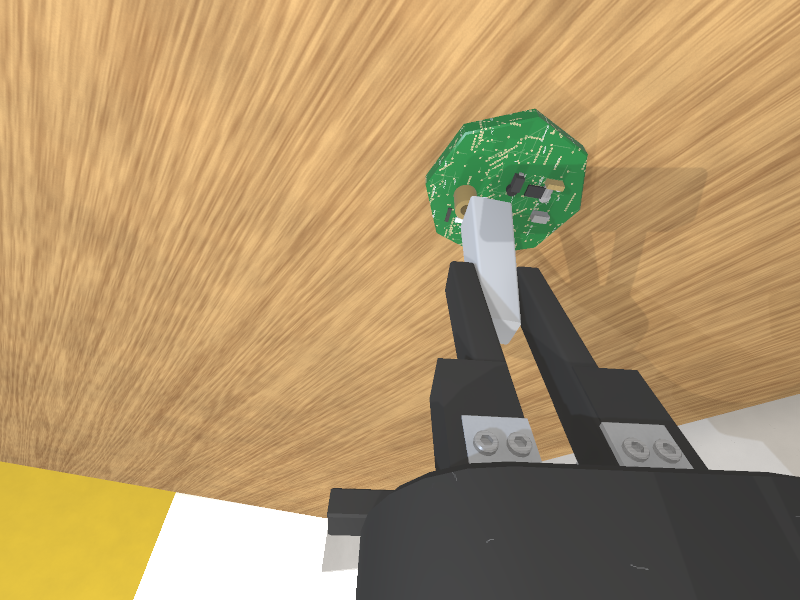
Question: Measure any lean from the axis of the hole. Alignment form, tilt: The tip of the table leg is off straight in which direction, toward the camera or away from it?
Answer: The tip is off straight by 2° away from the camera.

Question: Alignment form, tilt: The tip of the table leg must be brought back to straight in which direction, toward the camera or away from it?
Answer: The tip must be brought back 2° toward the camera.

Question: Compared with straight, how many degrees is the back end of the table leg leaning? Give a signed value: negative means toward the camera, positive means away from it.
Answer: -2°

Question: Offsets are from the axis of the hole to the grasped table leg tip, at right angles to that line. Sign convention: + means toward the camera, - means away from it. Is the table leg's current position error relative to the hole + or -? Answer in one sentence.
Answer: The error is +.

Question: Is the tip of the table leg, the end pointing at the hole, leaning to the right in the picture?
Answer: Yes

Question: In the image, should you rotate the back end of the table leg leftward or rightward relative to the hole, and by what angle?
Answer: Rightward, 3°

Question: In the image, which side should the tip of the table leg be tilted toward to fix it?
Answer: Left

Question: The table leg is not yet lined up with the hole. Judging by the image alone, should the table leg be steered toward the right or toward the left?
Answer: Toward the left
